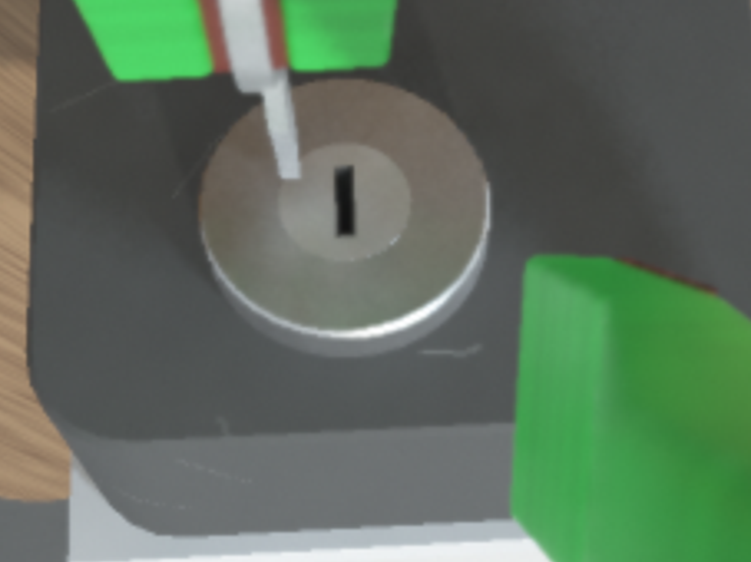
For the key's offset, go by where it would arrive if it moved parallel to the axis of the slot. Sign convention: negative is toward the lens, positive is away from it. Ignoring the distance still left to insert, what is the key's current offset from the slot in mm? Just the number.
3.1

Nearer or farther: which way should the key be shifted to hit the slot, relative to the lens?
Nearer

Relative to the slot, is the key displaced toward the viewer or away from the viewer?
Away from the viewer

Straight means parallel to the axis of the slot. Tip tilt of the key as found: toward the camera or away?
As found, the tip is tilted 2.3° away from the camera.

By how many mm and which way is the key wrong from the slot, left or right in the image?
5.3 mm left

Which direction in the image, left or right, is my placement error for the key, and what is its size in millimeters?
Left, 5.3 mm

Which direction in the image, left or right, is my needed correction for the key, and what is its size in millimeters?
Right, 5.3 mm
